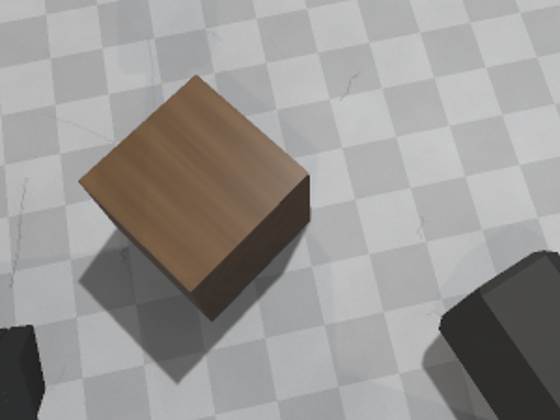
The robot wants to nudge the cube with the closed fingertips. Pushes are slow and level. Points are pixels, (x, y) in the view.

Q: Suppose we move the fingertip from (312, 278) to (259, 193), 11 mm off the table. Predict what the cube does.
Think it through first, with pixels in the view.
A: In the view, it goes mostly up.
The center of mass is at (204, 202). Projected to the push's height, it's at (209, 215).
The push's line passes right of the center of mass.
Pushing up, right of the center of mass, turns it counterclockwise.
Answer: It slides, and turns counterclockwise by about 20° (seen from above).
